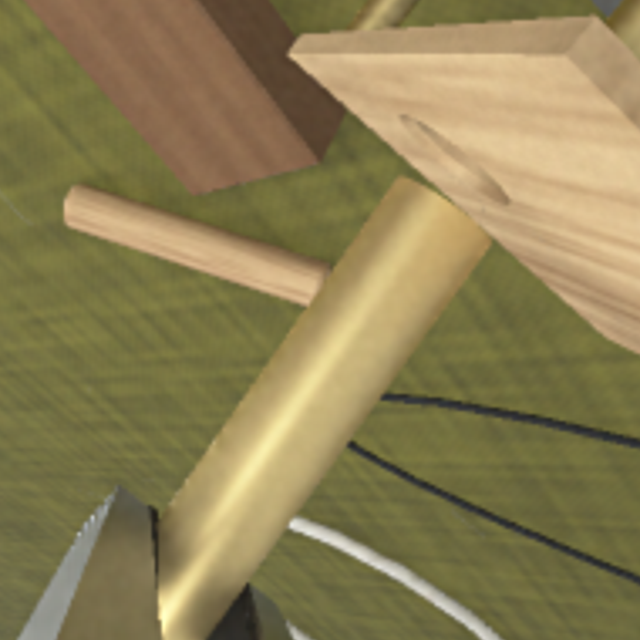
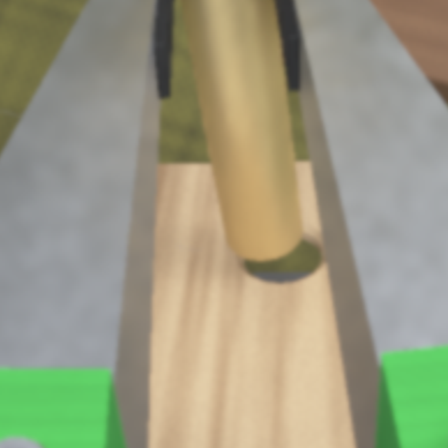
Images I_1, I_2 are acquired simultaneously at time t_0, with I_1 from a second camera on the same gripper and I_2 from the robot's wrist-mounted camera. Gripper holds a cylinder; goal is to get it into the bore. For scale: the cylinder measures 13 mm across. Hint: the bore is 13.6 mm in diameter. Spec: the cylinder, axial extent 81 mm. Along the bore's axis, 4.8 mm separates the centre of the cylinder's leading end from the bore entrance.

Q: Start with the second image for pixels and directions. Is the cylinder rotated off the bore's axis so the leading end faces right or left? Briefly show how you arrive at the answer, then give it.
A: Leading end at (264, 231)
30 mm back along its center line: (242, 92)
If it were straight, that would be at (251, 84)
The difference has a component of 9.8 px left
At about 6.77 px/mm, that's 9.8 / 6.77 = 1.4 mm
Its tail end leans asin(1.4 / 30) = 3° that way, so its leading end points right
=> right

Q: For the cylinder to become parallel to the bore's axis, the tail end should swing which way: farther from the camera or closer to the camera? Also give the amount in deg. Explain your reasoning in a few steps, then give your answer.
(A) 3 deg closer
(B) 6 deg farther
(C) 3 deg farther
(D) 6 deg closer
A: If it were straight, the cylinder would be seen about 47° from end-on
It's seen about 44° from end-on
Its tail end leans 47 - 44 = 3° closer to the camera, so its leading end points farther from the camera
=> C

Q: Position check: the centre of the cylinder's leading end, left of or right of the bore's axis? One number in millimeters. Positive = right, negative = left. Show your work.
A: Leading end at (264, 231), bore at (282, 250)
Gap along the axis ≈ 4.8 mm
Pushed straight in, it lands at (265, 252)
Its miss has a component of 16.4 px left
Scale that way ≈ 5.96 px/mm
Offset = 16.4 / 5.96 = 2.8 mm
=> -2.8
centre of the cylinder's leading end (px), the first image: (444, 210)
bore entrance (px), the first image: (454, 160)
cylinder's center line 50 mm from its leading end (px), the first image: (193, 564)
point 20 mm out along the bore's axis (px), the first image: (340, 303)
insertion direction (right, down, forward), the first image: [0.61, -0.77, -0.19]
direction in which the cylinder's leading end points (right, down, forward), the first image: [0.57, -0.81, -0.15]
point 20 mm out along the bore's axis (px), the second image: (275, 159)
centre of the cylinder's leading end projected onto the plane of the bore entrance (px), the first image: (472, 176)

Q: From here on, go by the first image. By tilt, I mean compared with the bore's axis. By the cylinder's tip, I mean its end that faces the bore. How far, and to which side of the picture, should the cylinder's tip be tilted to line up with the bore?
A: 4° to the right

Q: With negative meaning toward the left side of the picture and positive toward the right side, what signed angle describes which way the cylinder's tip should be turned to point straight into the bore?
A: +4°
